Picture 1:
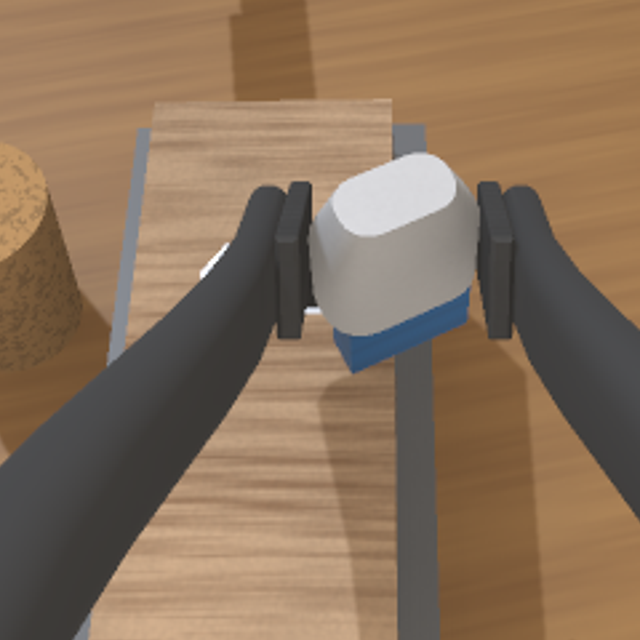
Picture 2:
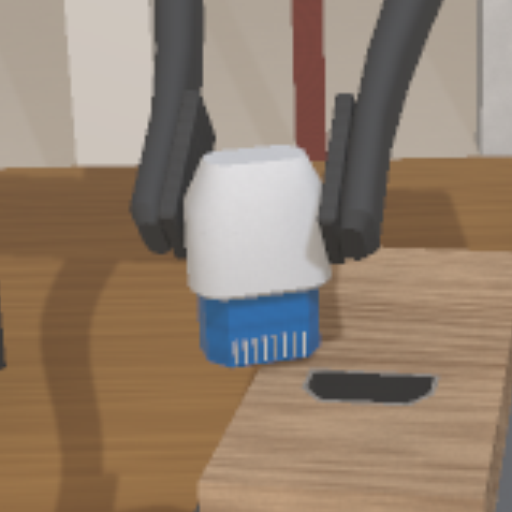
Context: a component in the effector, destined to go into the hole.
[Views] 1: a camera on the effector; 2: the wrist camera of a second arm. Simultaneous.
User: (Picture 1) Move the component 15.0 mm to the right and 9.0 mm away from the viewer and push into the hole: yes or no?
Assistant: No. That move goes the wrong way. Twist the component 26° clockwise, as seen from its rear end. Shift the component 15.0 mm to the left and 9.0 mm away from the viewer. Then guide it straight in.
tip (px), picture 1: (394, 322)
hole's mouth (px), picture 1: (270, 278)
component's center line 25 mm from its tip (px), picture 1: (394, 209)
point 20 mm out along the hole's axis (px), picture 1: (255, 187)
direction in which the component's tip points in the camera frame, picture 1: [0.00, 0.57, 0.82]
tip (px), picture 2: (263, 352)
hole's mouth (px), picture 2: (369, 387)
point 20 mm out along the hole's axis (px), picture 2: (367, 244)
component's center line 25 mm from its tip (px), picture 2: (255, 177)
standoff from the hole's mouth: 1.2 mm
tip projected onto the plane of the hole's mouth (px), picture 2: (263, 360)
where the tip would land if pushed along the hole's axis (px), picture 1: (394, 326)

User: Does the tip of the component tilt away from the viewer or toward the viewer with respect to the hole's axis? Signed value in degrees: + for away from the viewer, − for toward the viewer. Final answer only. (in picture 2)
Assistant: -1
